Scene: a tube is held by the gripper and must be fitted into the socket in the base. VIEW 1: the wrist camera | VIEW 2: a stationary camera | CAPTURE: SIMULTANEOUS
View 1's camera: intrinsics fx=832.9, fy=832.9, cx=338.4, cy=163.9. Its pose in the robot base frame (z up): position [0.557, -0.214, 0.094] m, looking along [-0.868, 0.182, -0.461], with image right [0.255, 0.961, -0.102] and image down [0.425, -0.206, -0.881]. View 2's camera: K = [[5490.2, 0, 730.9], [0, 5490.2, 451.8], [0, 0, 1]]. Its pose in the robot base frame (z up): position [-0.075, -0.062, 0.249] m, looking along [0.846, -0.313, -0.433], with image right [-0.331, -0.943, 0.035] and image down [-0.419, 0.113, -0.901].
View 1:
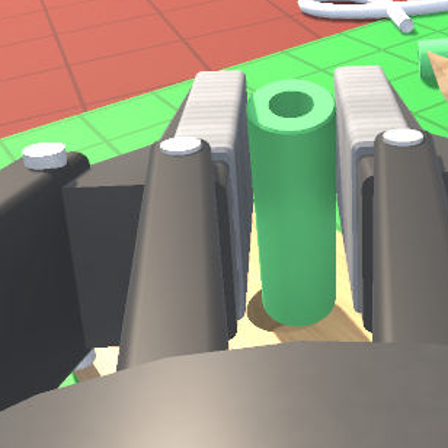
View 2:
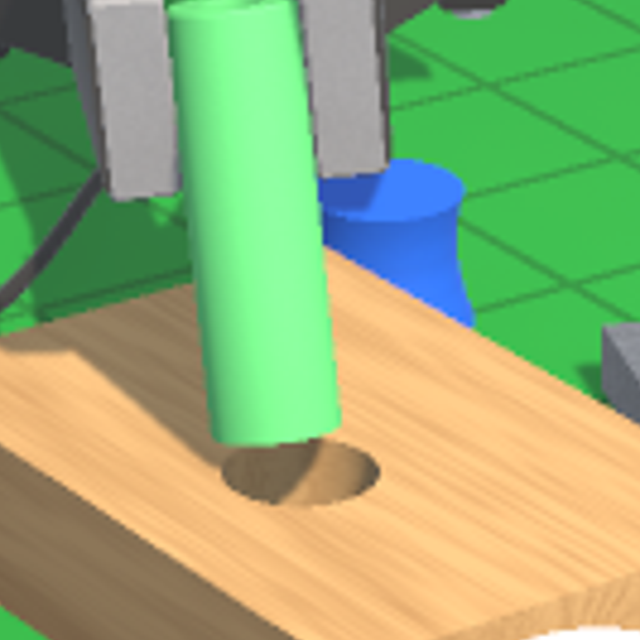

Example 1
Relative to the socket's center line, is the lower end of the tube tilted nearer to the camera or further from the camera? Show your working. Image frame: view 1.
If it were straight, the tube would be seen about 54° from end-on
It's seen about 40° from end-on
Its rear end leans 54 - 40 = 14° nearer to the camera, so its lower end points further from the camera
So: further
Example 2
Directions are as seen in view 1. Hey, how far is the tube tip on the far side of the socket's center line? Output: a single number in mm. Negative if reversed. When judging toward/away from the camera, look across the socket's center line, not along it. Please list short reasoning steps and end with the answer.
View 1: lower end at (299, 297), socket at (289, 304)
View 2: lower end at (276, 430), socket at (300, 471)
Let g be the gap along the axis, d the offset away from view 1's camera, and s the offset to the right in view 1
s ≈ 2.1 mm
In view 1 it looks 1.0 mm out along the axis: 0.8 g + 0.59 d = 1.0
In view 2 it looks 4.4 mm out along the axis: 0.9 g - 0.43 d - 0.07 s = 4.4
Solving: g = 3.6 mm, d = -3.1 mm
So: -3.1
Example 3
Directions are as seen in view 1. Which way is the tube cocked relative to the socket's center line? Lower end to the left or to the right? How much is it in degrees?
left, 4°
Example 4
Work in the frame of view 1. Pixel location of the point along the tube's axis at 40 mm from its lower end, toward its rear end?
(292, 131)
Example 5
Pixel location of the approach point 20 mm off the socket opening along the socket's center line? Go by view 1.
(275, 216)
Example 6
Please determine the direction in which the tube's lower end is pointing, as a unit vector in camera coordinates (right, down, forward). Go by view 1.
[0.00, 0.75, 0.66]
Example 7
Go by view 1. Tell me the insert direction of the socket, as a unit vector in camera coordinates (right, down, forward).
[0.10, 0.88, 0.46]
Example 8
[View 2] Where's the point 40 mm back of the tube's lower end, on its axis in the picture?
(235, 53)
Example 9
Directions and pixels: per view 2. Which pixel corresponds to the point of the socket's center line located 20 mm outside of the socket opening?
(300, 297)
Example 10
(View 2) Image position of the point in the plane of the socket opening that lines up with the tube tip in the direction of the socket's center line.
(276, 460)
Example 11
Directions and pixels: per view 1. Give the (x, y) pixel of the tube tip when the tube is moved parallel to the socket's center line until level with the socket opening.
(301, 312)
